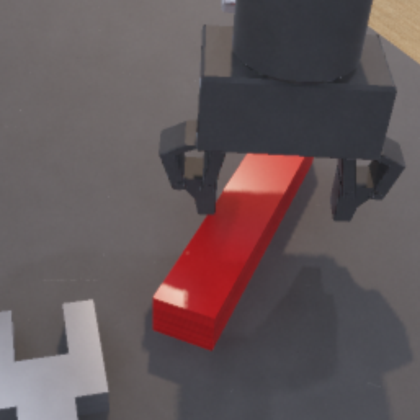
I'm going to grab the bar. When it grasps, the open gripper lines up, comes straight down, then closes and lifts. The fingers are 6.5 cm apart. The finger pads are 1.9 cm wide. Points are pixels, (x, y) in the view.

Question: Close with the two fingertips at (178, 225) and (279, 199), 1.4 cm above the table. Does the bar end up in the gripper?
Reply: No
